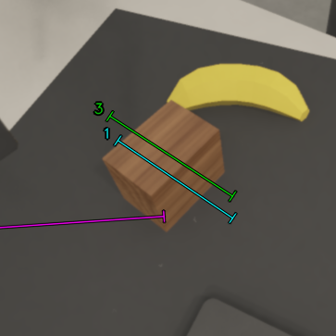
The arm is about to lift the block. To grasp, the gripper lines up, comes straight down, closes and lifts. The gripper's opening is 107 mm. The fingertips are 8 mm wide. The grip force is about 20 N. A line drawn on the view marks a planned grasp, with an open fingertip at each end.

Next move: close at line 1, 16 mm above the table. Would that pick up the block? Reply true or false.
true
